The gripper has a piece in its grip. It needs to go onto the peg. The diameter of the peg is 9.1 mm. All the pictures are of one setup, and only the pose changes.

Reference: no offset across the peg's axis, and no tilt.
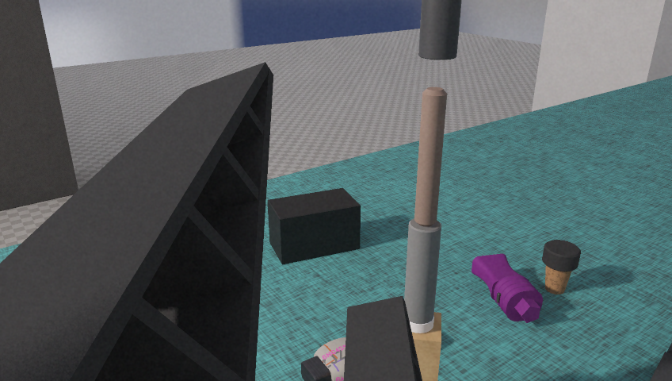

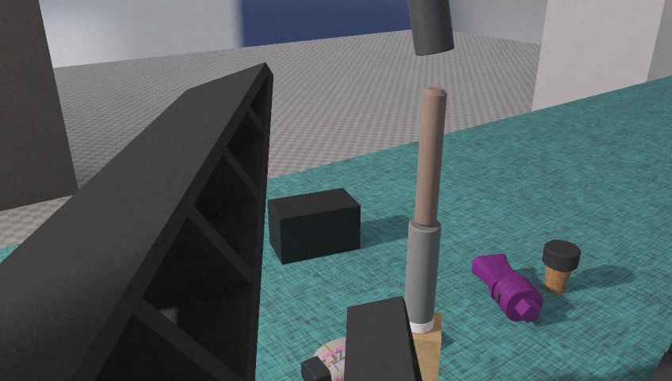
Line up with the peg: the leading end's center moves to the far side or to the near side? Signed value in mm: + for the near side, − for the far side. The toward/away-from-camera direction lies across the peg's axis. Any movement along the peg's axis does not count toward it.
-7
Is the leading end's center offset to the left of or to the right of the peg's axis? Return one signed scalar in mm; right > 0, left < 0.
-1
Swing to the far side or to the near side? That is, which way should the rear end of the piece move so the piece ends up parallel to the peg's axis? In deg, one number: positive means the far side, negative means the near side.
-4
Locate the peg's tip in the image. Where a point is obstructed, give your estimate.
(435,88)
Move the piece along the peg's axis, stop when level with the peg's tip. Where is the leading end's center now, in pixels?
(431,93)

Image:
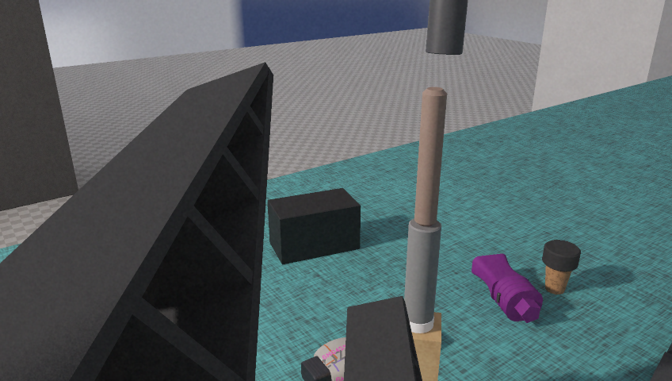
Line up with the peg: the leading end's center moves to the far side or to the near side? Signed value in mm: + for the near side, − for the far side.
8
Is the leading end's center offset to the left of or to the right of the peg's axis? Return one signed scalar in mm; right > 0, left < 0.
2
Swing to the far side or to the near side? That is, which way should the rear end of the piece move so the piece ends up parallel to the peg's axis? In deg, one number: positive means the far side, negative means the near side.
-6
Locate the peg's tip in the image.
(435,88)
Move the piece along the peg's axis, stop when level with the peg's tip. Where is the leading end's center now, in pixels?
(441,84)

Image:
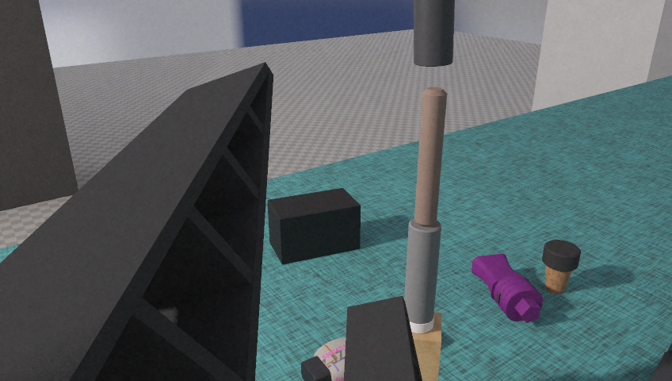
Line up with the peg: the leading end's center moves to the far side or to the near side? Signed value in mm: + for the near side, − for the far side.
-6
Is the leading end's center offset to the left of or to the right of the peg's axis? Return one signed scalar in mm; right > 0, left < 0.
-1
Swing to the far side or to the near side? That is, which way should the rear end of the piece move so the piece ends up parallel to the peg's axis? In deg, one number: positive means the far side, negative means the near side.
0
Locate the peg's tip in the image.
(435,88)
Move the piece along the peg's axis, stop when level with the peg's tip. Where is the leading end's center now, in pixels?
(431,92)

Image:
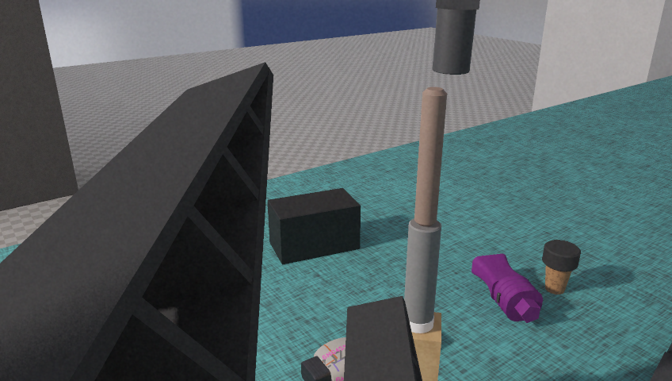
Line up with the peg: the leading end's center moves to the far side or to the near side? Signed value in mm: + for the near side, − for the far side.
4
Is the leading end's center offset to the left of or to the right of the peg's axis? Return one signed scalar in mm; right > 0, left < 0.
5
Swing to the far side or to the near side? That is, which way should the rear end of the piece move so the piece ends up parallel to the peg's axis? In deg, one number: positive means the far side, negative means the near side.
0
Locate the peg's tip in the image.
(435,88)
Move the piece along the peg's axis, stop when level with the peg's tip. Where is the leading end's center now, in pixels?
(449,86)

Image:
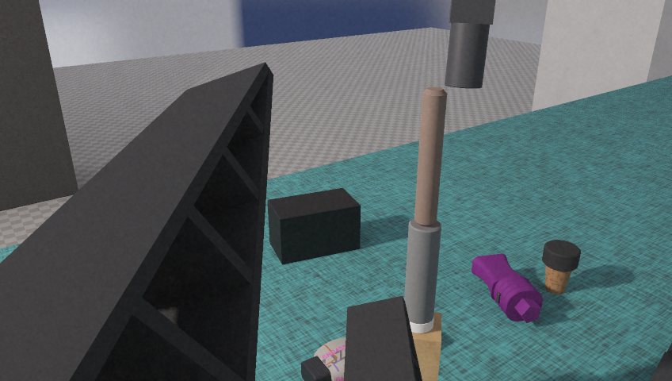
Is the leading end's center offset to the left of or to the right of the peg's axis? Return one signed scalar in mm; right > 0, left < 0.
10
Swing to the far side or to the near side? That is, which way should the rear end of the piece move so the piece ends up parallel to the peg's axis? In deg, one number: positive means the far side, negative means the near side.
-7
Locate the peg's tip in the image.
(435,88)
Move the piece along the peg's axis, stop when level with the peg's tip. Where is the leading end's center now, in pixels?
(462,89)

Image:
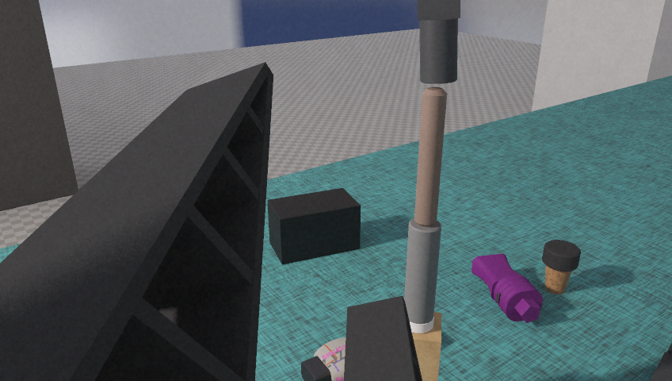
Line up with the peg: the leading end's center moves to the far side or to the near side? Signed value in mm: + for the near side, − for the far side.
4
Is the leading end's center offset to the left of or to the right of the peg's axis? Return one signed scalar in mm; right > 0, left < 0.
1
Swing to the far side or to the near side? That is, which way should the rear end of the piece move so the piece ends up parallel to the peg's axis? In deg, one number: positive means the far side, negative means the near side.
-3
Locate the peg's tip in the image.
(435,88)
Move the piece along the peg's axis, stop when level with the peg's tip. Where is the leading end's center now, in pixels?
(438,86)
